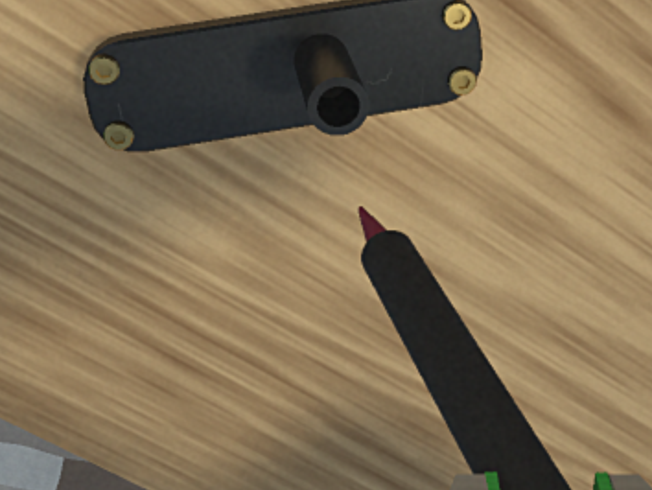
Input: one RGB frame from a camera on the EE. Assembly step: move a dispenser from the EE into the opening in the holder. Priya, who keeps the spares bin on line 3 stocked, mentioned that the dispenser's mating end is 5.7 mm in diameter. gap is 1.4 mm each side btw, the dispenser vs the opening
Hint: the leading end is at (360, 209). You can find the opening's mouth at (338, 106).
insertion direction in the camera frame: [-0.14, -0.37, 0.92]
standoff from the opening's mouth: 24.3 mm
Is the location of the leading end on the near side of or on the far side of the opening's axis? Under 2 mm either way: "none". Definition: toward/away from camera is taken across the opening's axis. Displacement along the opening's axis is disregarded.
far side
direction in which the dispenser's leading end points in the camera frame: [-0.24, -0.37, 0.90]
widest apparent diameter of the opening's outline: 43 px
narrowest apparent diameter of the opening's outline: 40 px
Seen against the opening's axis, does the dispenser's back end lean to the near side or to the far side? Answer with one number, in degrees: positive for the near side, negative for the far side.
-2
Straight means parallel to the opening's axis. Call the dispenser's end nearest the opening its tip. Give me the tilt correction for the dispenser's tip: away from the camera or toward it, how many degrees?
Away from the camera, 2°
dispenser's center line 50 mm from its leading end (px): (447, 356)
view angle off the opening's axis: 21°
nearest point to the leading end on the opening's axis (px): (355, 153)
